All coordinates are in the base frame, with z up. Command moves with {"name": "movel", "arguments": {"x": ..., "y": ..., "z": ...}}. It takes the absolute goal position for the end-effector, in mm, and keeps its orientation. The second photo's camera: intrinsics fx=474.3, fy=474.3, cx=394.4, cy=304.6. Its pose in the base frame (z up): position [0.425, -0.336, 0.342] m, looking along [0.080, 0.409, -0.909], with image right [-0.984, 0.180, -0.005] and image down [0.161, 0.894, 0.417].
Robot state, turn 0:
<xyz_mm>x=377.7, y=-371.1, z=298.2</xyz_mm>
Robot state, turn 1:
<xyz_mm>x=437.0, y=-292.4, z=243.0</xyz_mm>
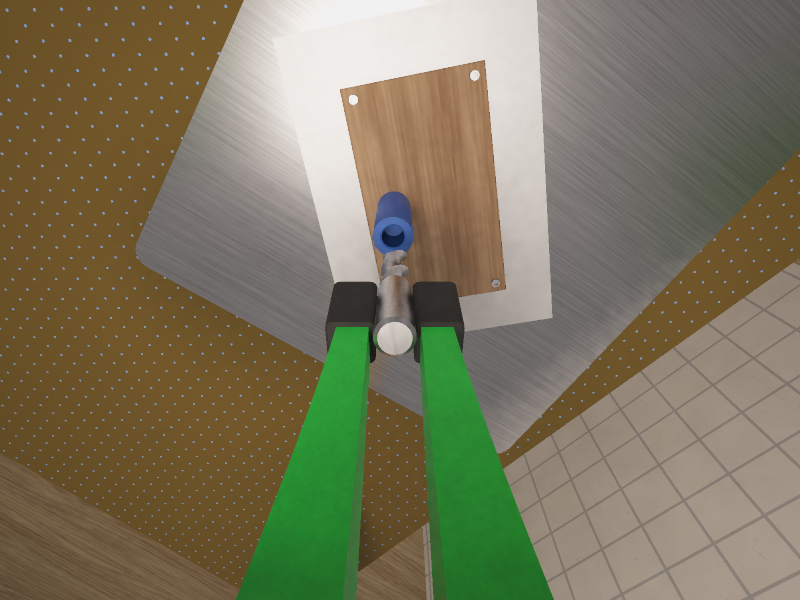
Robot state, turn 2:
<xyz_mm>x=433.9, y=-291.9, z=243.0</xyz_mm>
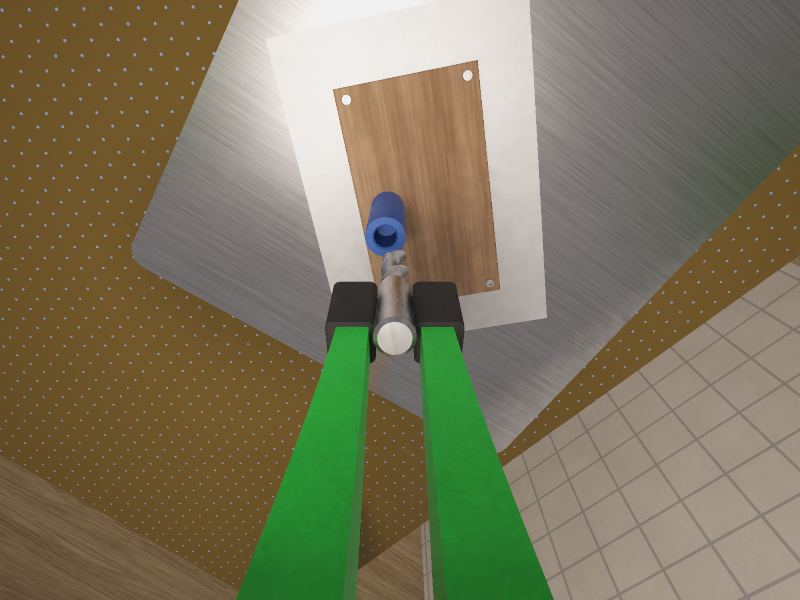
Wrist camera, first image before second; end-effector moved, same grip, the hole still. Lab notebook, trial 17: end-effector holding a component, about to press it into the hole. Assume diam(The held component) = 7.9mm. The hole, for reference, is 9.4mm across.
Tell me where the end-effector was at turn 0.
x=377.7, y=-371.1, z=298.2
